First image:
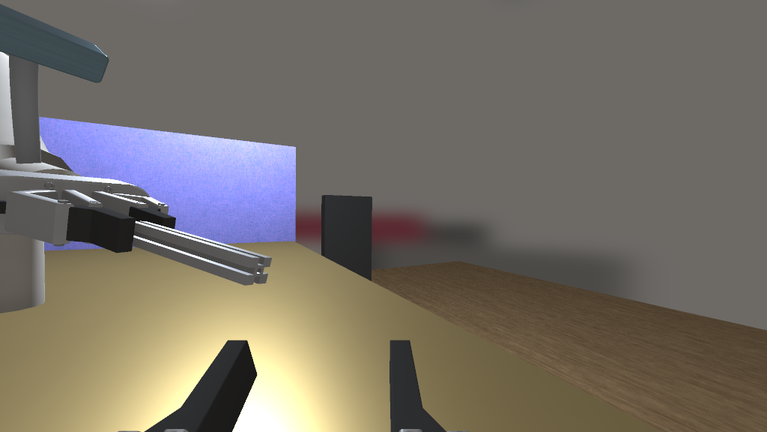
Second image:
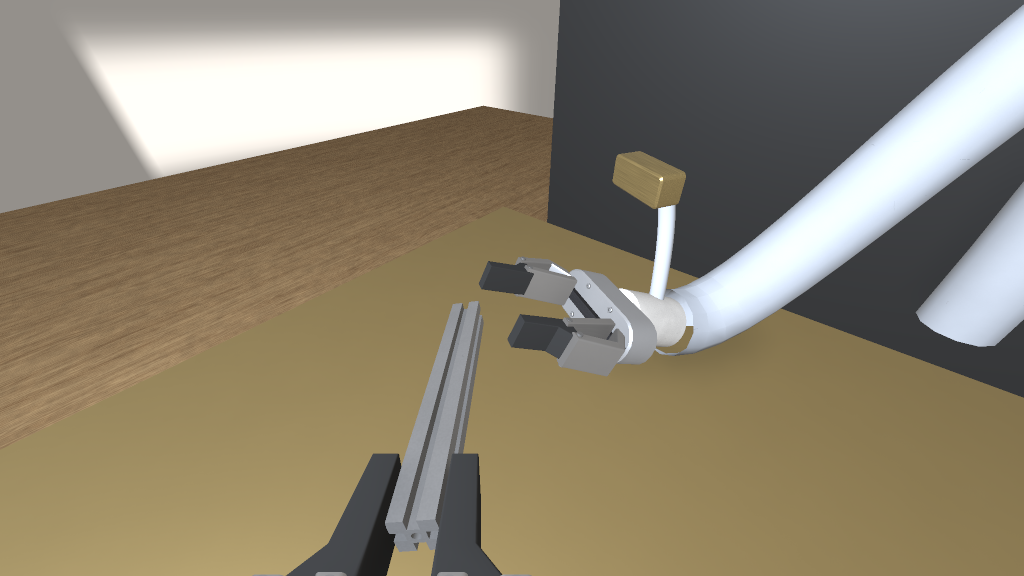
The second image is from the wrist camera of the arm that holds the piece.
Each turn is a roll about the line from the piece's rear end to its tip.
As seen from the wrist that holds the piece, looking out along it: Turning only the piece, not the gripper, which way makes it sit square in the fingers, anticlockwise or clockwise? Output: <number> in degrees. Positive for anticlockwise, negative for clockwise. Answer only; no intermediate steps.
-8.9

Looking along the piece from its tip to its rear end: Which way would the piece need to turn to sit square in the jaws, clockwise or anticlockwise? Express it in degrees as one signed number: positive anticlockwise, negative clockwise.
8.9

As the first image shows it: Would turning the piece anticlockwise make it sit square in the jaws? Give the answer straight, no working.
Yes

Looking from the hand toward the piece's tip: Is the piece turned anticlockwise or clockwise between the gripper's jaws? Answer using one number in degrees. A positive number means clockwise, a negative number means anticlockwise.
-8.9
